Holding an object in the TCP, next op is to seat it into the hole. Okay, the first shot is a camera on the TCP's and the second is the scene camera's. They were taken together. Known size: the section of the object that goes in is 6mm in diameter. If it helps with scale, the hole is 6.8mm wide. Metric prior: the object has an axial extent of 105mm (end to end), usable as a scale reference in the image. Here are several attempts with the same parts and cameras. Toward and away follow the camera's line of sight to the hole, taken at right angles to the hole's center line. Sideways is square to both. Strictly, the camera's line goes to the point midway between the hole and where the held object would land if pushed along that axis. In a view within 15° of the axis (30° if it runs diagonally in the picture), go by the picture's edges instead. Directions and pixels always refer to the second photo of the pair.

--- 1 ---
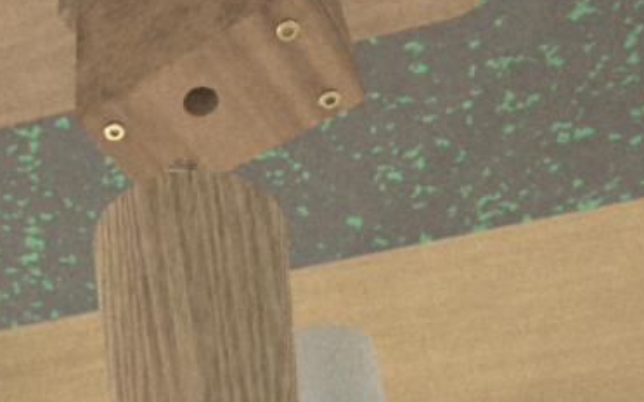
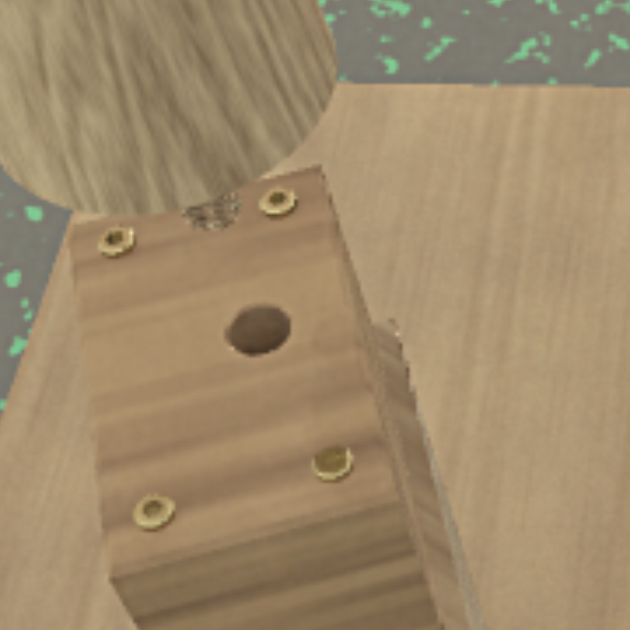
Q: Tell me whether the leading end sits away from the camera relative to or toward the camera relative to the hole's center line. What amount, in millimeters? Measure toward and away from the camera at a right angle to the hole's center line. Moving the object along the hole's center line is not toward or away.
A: Away, 5.7 mm
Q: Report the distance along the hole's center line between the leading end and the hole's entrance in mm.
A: 13.4 mm

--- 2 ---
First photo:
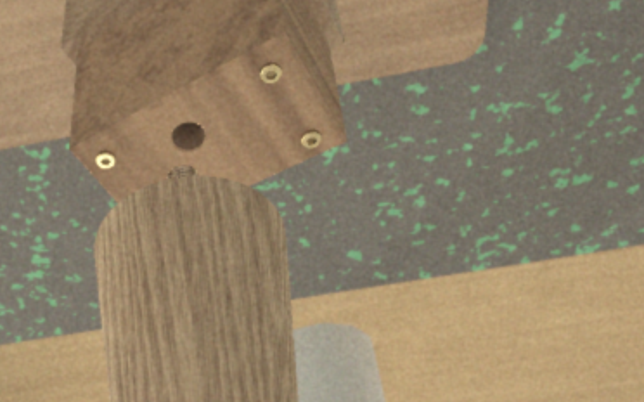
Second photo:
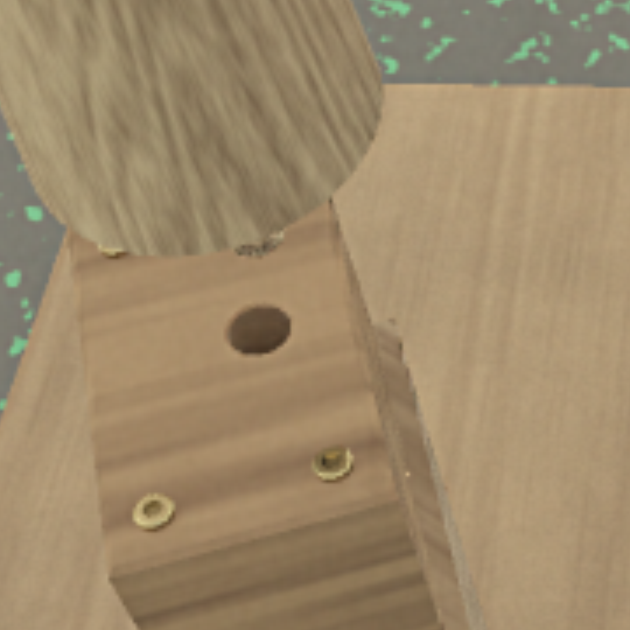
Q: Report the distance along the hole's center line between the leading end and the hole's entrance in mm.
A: 14.7 mm
